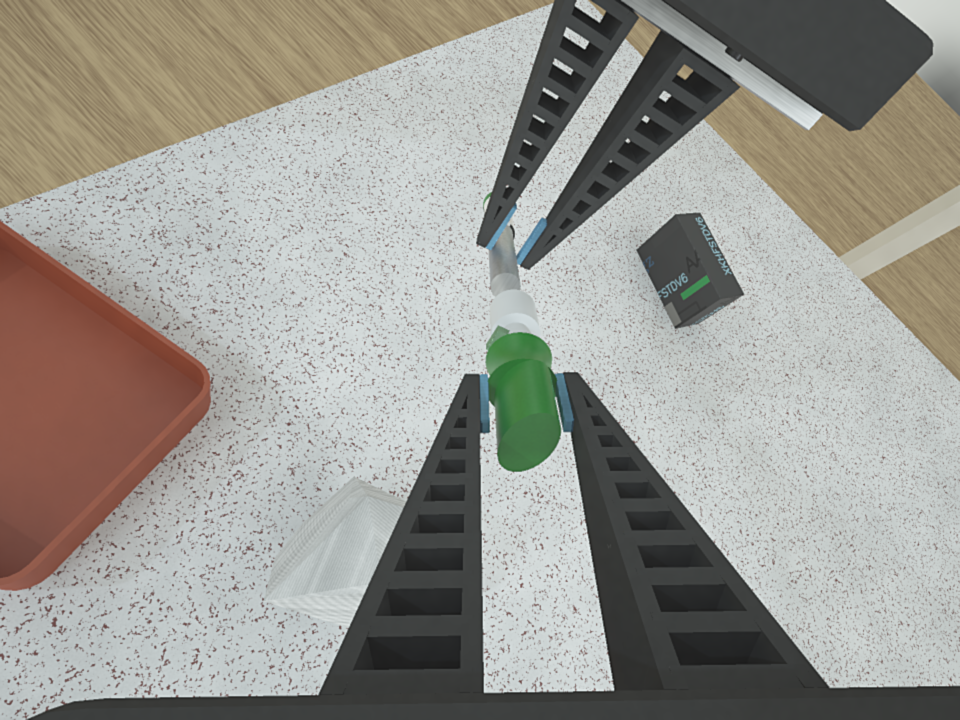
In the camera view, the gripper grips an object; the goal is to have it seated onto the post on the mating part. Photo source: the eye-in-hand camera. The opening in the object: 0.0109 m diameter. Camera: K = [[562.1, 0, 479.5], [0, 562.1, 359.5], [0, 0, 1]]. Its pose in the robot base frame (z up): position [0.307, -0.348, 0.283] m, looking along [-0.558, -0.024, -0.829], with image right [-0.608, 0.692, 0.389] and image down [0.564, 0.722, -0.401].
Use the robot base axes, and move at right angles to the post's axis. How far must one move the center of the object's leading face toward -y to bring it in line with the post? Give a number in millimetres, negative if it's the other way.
3
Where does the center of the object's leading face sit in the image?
[512, 309]
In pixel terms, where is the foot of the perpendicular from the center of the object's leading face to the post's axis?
[507, 302]
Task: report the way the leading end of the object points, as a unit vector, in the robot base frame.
[-0.77, -0.43, -0.47]
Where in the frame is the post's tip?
[505, 286]
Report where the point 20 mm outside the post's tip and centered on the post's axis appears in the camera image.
[508, 316]
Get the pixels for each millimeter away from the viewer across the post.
2.7
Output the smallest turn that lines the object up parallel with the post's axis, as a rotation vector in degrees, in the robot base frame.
[0, 0, 0]
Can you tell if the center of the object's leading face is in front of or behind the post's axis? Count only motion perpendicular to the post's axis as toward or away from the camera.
behind
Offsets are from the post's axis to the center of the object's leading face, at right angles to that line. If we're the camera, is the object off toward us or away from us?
away from us
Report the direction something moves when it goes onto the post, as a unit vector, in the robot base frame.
[-0.77, -0.43, -0.47]
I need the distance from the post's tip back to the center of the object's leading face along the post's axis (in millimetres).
11
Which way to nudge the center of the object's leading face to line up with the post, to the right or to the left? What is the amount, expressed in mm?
1 mm left
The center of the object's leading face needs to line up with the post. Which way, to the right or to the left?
left
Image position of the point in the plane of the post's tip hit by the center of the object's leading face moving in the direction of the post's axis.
[510, 293]
